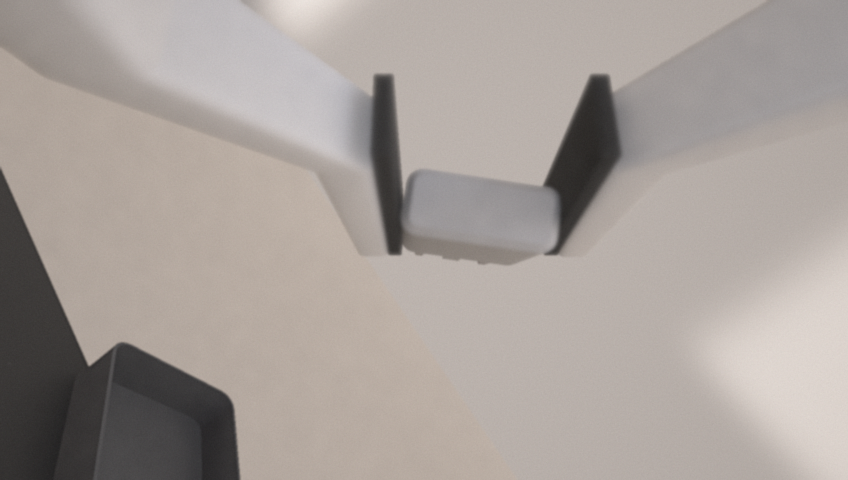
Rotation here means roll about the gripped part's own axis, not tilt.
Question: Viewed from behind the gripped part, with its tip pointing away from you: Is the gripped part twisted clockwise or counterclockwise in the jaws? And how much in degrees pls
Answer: 8° clockwise
